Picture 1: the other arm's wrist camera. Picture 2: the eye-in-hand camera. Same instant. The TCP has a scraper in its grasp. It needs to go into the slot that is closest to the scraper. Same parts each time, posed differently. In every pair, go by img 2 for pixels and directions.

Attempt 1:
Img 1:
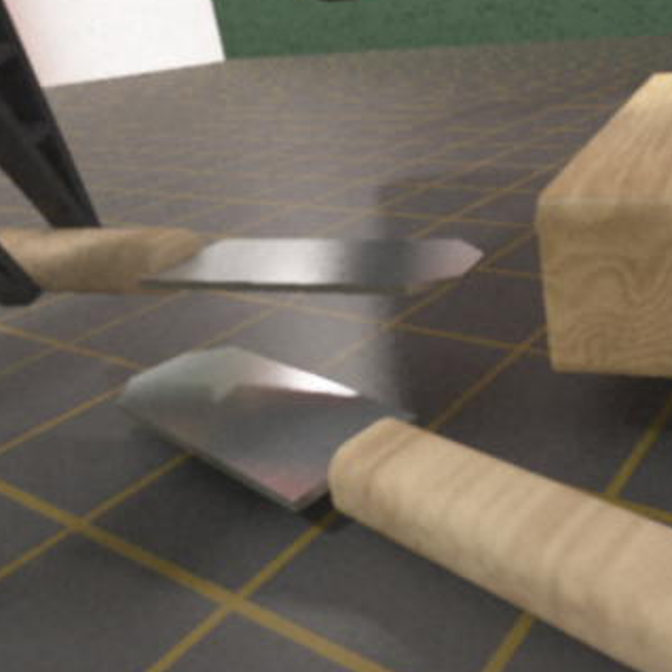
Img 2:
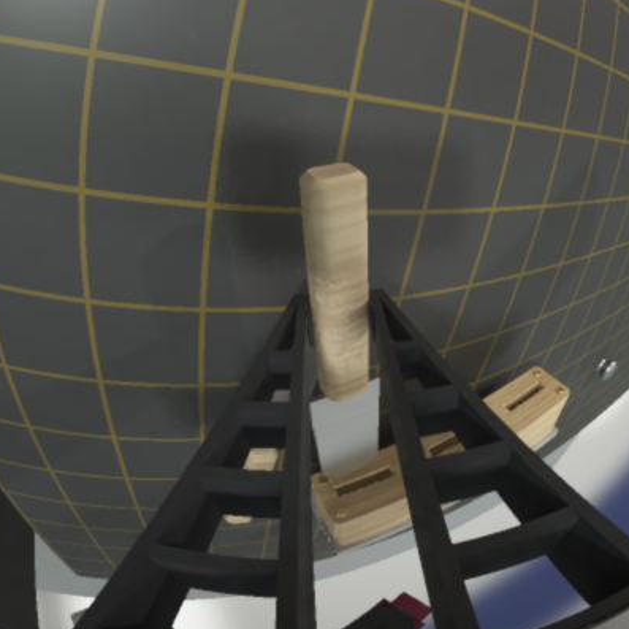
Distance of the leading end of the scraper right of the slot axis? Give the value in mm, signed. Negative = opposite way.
-6.3

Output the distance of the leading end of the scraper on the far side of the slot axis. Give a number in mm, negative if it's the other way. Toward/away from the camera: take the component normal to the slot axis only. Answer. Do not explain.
-2.5

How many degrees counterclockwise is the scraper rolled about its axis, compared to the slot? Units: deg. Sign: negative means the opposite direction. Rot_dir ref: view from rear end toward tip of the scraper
2

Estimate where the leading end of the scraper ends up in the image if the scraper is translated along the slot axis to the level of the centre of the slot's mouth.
(351, 486)

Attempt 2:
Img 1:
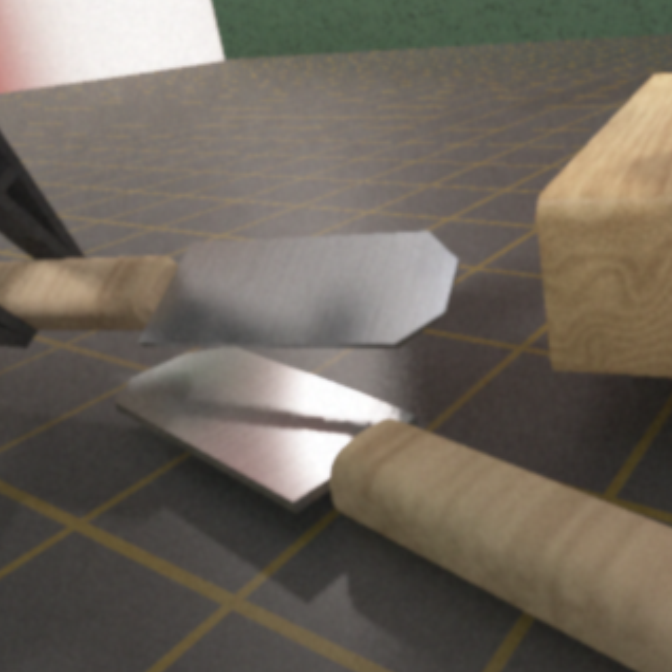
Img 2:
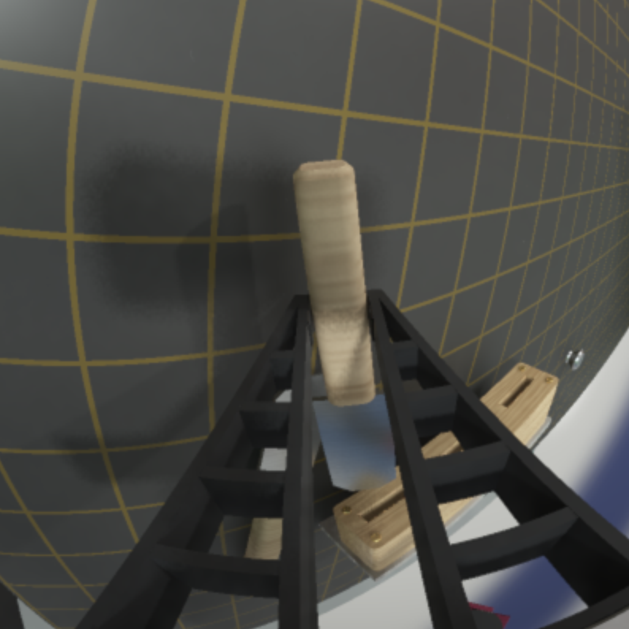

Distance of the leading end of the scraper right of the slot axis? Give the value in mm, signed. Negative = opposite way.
-9.4

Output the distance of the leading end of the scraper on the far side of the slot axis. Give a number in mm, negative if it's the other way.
-2.9

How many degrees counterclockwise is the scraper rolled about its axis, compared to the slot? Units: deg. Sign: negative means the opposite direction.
-33

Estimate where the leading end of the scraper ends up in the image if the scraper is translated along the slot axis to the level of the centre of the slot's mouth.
(367, 507)

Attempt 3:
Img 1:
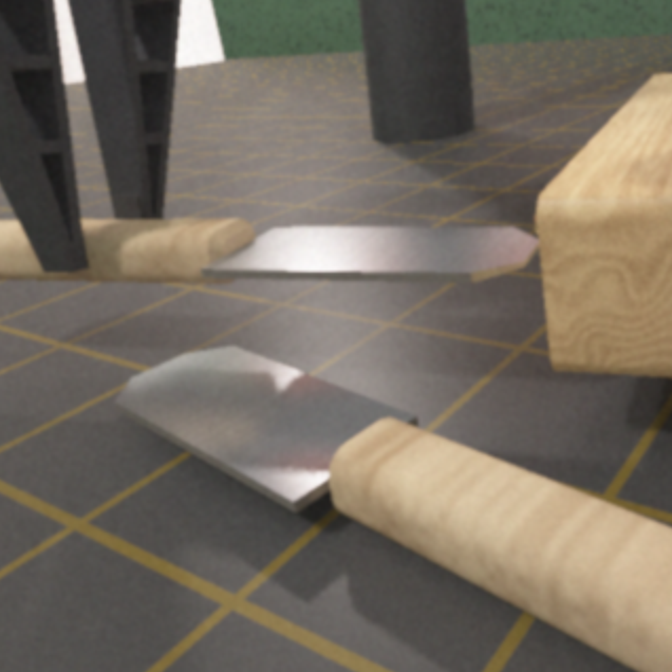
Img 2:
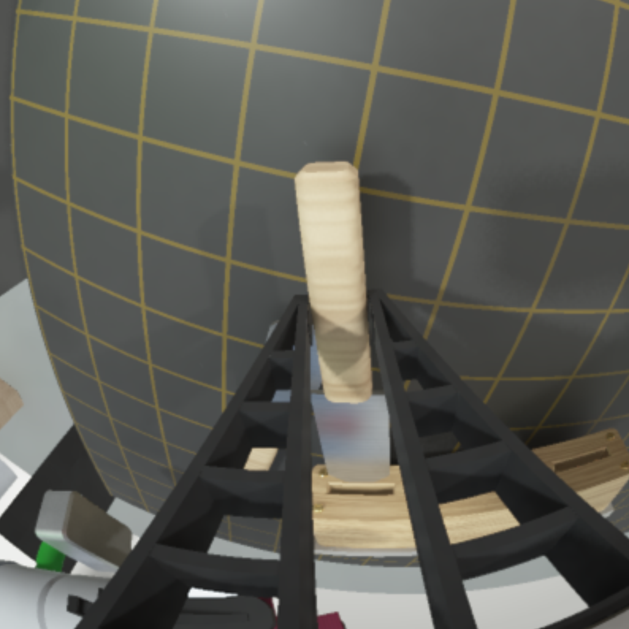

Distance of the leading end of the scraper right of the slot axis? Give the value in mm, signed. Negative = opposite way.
0.0

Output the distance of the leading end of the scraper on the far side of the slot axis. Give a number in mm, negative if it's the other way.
0.0

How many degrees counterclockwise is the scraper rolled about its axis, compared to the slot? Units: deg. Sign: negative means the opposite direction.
0

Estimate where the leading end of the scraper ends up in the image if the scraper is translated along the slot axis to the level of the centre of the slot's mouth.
(361, 489)
